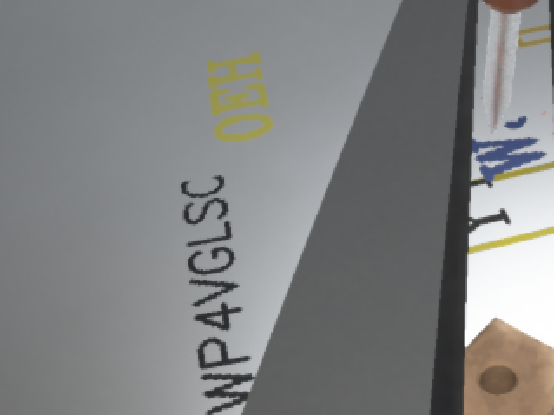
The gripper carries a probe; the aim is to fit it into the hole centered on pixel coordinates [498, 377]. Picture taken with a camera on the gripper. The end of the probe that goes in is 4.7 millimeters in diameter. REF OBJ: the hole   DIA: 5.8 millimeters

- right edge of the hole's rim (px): (516, 376)
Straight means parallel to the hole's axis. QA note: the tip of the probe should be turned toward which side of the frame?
Right
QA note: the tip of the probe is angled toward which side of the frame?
Left
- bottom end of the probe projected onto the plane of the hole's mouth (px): (494, 227)
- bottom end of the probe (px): (492, 132)
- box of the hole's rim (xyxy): [479, 363, 516, 391]
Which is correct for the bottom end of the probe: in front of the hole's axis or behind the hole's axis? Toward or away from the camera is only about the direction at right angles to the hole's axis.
behind
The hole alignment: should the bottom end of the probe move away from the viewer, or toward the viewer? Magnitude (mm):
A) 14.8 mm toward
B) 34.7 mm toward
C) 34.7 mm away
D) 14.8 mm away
B
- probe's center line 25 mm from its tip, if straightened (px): (490, 6)
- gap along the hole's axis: 22.6 mm
